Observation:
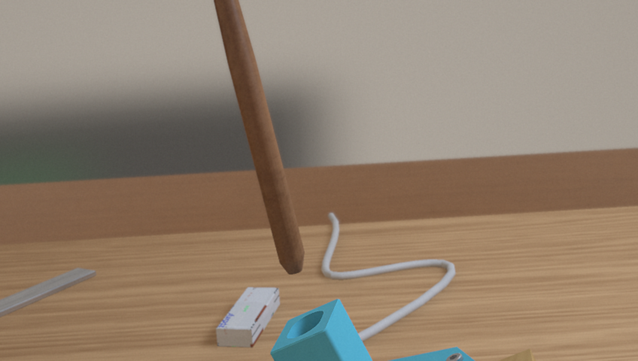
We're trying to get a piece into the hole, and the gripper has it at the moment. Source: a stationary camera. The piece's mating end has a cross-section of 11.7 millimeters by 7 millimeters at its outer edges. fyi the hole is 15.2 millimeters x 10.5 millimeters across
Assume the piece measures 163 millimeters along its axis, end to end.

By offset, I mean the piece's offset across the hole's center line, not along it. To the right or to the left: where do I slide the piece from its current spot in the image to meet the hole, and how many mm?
To the left, 4.8 mm
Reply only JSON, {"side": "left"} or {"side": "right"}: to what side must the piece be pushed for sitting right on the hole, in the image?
{"side": "left"}
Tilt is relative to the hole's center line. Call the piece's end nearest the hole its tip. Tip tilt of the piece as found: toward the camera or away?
As found, the tip is tilted 5° away from the camera.
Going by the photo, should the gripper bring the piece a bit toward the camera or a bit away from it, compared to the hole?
A bit toward the camera, 7.5 mm.
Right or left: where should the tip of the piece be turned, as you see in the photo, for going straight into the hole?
right
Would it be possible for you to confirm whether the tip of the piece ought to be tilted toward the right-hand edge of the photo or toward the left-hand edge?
It ought to be tilted toward the right-hand edge.
